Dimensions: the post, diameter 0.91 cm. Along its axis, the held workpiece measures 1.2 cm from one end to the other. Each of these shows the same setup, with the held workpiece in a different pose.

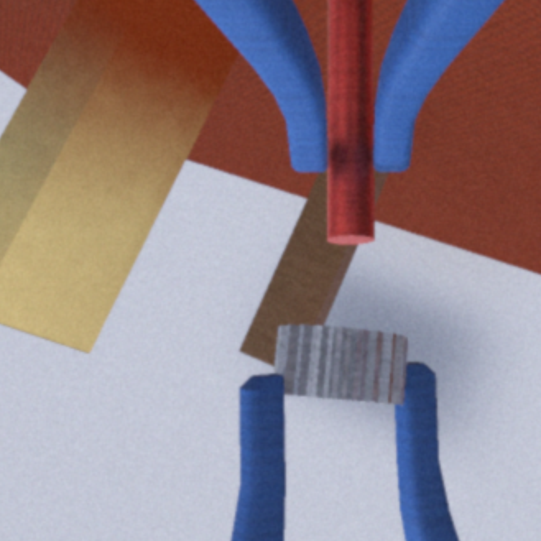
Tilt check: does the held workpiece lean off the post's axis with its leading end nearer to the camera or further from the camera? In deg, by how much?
0 degrees

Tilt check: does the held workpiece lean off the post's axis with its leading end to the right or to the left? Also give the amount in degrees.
Right, 5 degrees

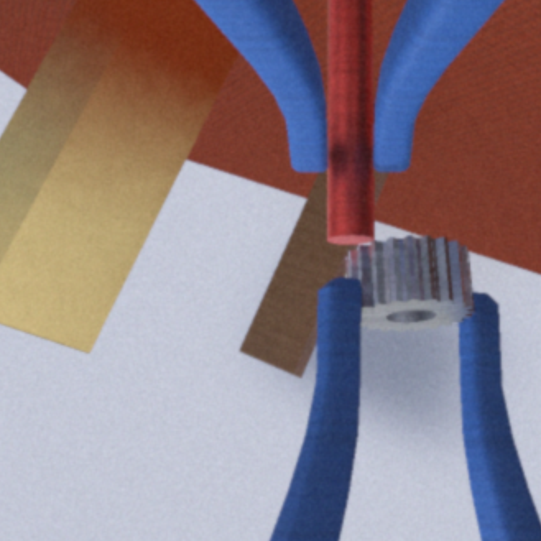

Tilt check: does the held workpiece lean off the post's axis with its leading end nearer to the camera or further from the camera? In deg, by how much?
Further, 9 degrees

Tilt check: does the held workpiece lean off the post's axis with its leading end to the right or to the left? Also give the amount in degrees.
Left, 2 degrees

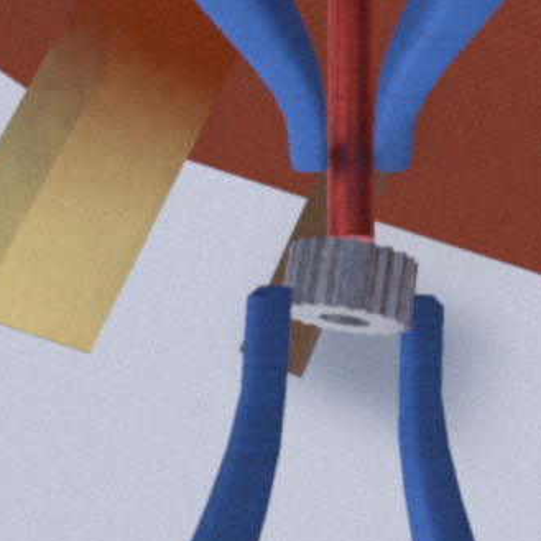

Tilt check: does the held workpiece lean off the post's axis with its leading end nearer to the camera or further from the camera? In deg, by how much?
Further, 5 degrees

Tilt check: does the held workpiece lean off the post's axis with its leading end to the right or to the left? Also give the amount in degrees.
Right, 9 degrees

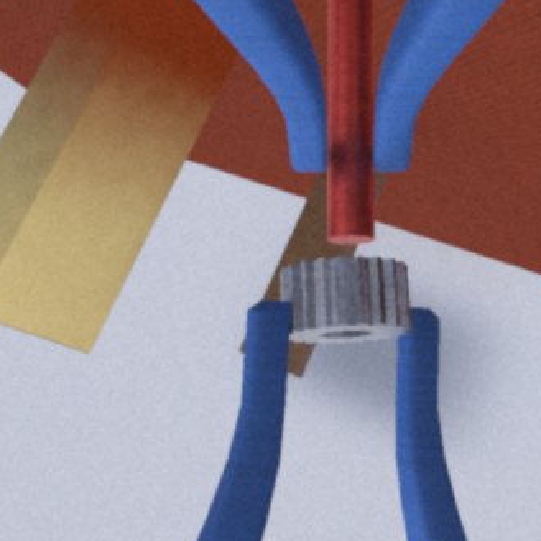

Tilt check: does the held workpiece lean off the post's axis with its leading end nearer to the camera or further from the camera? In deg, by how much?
Further, 3 degrees

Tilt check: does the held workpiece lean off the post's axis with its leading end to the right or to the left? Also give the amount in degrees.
Left, 3 degrees

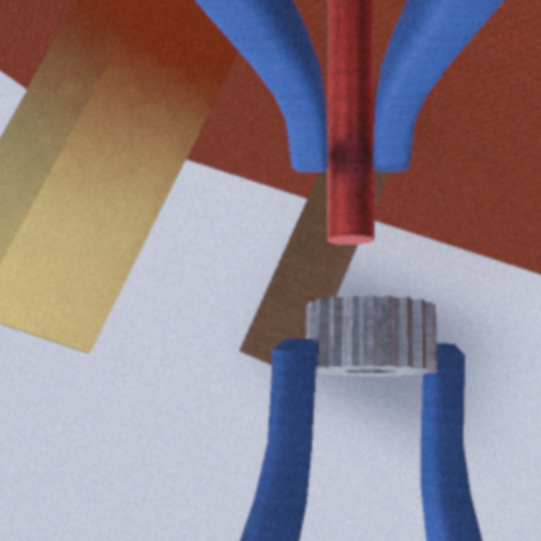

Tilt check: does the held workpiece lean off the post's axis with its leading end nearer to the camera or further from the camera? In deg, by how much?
Further, 2 degrees

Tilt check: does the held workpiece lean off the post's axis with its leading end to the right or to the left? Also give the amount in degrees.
Right, 1 degree

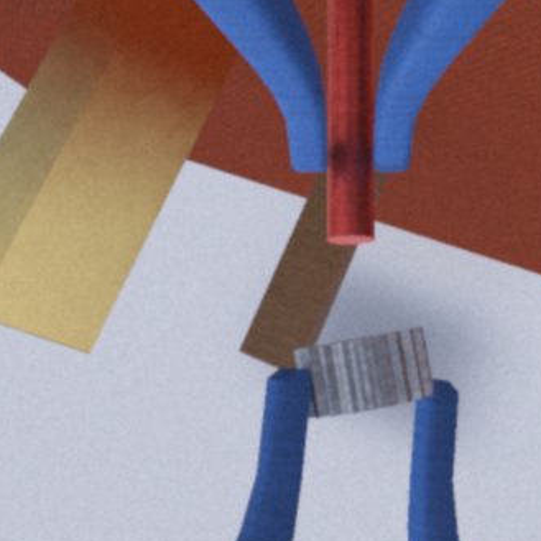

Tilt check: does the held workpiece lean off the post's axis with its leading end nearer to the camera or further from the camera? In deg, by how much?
Nearer, 5 degrees

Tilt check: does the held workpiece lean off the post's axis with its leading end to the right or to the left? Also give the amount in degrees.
Left, 10 degrees

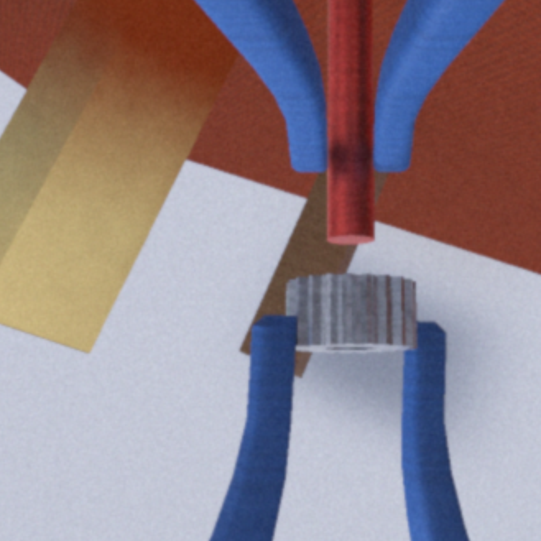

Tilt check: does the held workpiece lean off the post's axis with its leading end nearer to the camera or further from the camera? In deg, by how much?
0 degrees

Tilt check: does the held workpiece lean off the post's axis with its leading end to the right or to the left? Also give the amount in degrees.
0 degrees

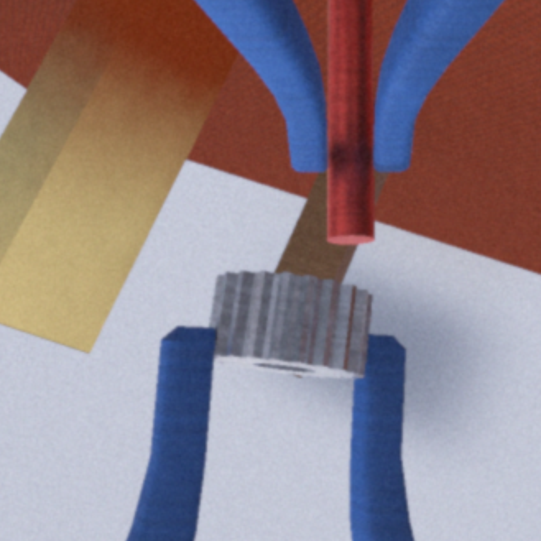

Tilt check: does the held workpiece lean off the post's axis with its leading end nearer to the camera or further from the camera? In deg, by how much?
Further, 2 degrees

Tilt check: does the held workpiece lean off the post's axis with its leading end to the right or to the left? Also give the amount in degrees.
Right, 7 degrees
